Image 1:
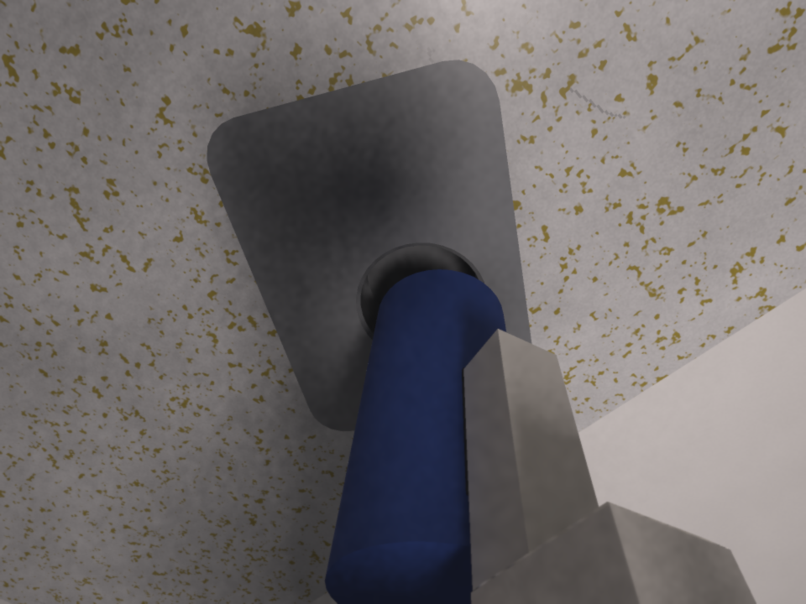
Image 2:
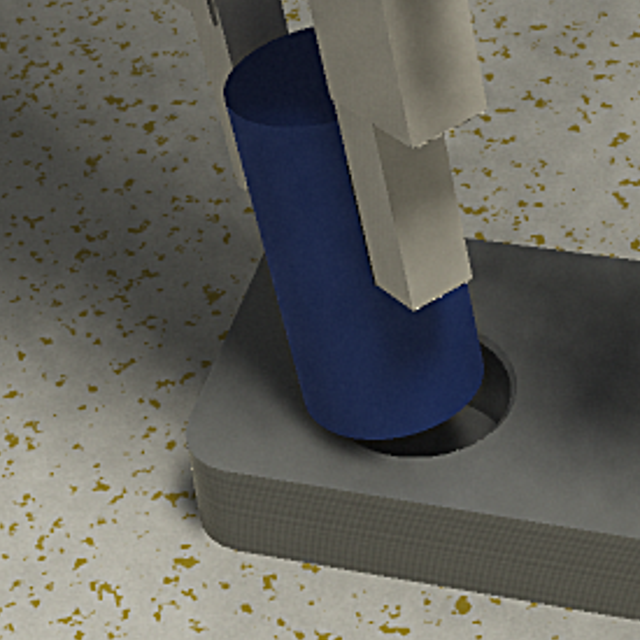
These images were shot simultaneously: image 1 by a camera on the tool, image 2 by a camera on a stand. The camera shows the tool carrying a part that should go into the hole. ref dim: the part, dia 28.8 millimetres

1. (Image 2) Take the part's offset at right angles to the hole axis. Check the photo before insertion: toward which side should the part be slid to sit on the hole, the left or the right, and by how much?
The right, 4.0 mm

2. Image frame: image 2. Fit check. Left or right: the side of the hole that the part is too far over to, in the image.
Left

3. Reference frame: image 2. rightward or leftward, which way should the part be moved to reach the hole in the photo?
rightward

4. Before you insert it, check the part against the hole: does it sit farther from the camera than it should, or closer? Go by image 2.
Closer

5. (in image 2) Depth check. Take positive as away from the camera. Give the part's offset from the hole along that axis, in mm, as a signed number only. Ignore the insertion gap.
-2.6

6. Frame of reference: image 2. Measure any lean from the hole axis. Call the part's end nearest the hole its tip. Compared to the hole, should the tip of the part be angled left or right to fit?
Left.

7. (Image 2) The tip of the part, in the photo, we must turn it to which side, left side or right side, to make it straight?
left

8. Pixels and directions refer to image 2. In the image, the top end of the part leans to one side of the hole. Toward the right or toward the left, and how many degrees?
Toward the left, 7°

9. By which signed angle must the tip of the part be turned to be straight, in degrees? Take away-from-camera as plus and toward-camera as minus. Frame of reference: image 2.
+7°

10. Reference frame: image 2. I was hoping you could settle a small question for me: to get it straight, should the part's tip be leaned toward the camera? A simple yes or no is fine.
No

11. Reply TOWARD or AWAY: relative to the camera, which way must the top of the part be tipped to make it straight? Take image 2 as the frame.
TOWARD
